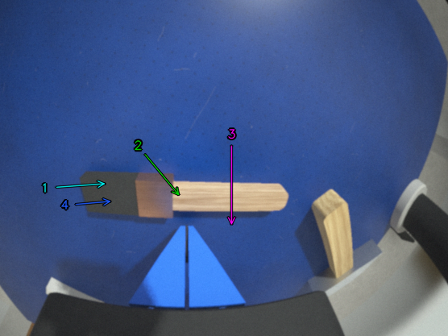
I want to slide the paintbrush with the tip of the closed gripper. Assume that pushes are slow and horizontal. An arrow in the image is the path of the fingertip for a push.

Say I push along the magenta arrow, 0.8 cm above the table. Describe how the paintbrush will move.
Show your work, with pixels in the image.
The push goes from (231, 145) to (231, 223).
In the image, it goes mostly down.
The center of mass is at (174, 196).
The push's line passes right of the center of mass.
Pushing down, right of the center of mass, turns it clockwise.
Answer: It slides, and turns clockwise by about 25° (seen from above).
